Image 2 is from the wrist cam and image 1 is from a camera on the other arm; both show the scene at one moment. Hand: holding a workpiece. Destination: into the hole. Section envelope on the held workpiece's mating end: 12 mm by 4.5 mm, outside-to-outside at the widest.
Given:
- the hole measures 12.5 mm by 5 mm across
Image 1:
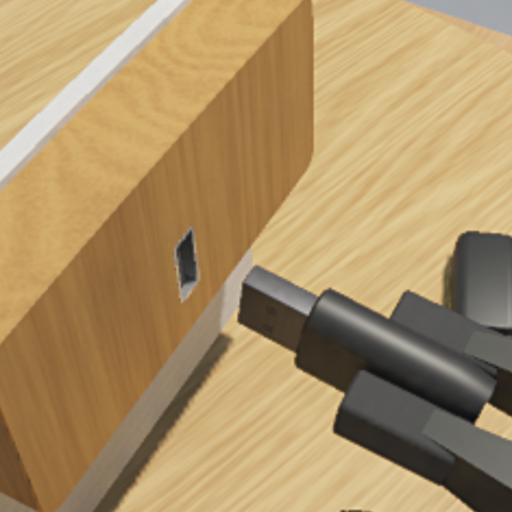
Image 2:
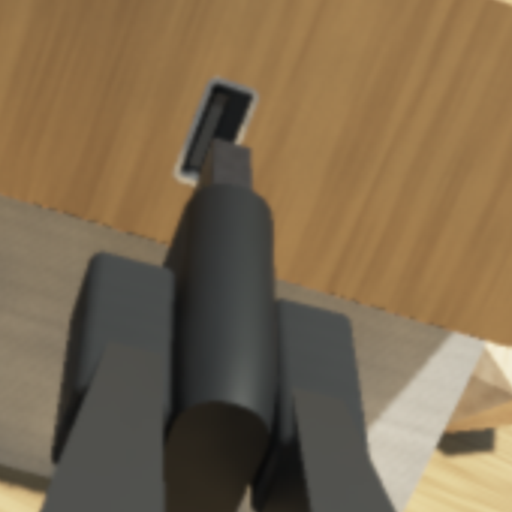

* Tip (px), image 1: x=245, y=293
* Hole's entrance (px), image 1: x=186, y=265
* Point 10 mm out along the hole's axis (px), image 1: x=239, y=285
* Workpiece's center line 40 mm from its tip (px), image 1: x=464, y=408
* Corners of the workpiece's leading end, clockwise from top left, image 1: x=255, y=262, x=249, y=304, x=235, y=322, x=241, y=282
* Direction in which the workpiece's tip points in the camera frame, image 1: [-0.86, -0.46, 0.23]
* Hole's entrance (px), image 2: x=215, y=135
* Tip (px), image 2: x=216, y=185
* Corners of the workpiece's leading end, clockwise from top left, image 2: x=213, y=136, x=252, y=147, x=219, y=233, x=180, y=222
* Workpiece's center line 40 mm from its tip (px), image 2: x=207, y=447
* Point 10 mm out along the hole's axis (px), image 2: x=220, y=169
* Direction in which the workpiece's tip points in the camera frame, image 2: [0.02, -0.50, 0.87]
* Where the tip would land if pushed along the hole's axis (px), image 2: x=211, y=146
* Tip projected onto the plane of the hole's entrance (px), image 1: x=187, y=271

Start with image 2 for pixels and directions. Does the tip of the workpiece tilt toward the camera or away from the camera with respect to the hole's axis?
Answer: Toward

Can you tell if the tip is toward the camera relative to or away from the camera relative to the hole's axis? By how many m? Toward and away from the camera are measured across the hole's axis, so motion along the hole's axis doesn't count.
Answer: Away, 0.001 m

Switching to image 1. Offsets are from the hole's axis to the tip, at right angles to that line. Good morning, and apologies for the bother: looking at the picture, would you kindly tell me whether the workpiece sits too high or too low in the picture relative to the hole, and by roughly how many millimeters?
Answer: Too low, by 1 mm

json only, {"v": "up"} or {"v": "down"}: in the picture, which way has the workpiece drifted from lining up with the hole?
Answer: {"v": "down"}

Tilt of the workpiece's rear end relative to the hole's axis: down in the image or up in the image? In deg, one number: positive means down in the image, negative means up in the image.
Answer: +7

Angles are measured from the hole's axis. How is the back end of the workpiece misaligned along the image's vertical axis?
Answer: Tilted down
